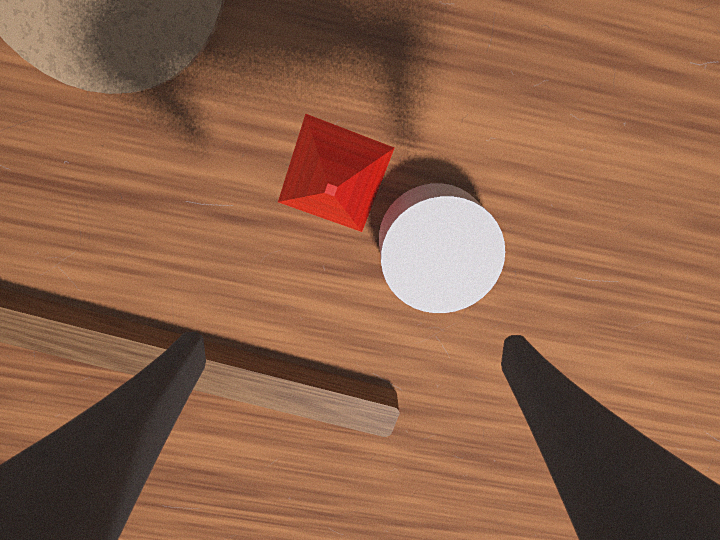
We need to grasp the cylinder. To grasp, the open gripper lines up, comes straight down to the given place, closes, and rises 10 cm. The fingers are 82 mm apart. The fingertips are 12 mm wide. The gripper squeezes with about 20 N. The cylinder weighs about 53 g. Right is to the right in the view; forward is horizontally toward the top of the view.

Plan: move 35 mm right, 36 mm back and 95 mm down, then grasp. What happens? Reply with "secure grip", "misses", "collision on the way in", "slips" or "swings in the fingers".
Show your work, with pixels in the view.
Open fingertips: [344, 313] and [513, 315]
Their height above the table: 9 mm
Way in: clear.
Between the pads: nothing. They close 4 mm to the side of it.
Answer: misses

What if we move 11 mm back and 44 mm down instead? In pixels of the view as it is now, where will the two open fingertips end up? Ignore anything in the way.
[243, 315] and [466, 317]

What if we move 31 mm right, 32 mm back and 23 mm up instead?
[315, 505] and [636, 508]

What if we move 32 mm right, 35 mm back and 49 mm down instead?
[333, 364] and [540, 365]

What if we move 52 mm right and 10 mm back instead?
[391, 381] and [680, 383]

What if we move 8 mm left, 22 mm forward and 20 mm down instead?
[189, 249] and [465, 251]

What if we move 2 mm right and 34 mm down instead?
[239, 298] and [479, 300]

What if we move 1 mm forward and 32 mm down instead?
[232, 298] and [477, 300]
